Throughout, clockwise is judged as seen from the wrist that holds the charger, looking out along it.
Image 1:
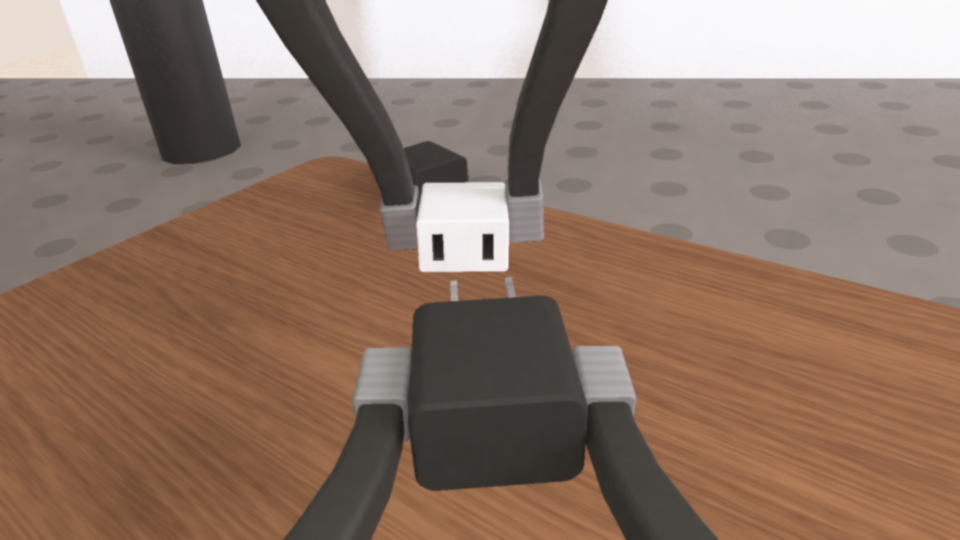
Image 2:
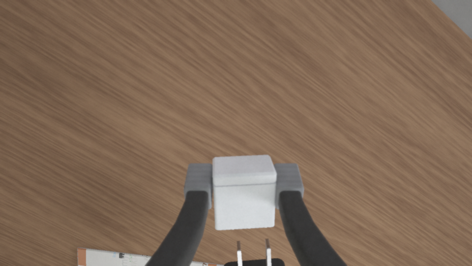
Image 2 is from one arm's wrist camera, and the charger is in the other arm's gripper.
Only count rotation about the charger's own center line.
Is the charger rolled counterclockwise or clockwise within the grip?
counterclockwise
